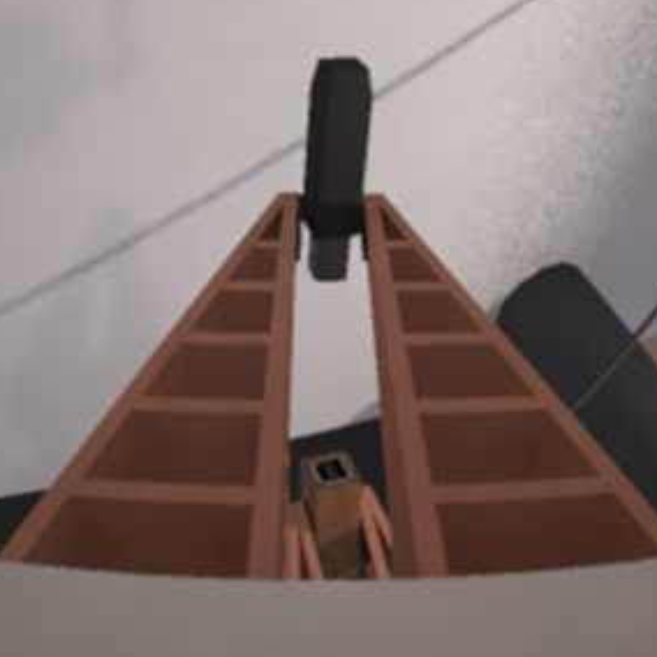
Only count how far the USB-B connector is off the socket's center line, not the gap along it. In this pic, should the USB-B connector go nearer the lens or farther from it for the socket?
Nearer
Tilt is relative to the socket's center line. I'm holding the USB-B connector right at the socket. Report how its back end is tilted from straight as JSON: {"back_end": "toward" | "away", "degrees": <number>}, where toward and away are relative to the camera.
{"back_end": "toward", "degrees": 2}
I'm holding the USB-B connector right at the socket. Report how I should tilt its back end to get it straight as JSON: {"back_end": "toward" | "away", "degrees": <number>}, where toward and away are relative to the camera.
{"back_end": "away", "degrees": 2}
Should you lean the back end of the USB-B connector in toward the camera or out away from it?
away
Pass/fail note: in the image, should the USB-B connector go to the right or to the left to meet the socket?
To the right
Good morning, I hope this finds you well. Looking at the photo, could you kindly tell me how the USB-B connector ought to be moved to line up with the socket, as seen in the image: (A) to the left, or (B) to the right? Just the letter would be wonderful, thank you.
B
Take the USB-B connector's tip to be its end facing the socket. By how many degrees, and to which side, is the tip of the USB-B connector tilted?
3° to the left
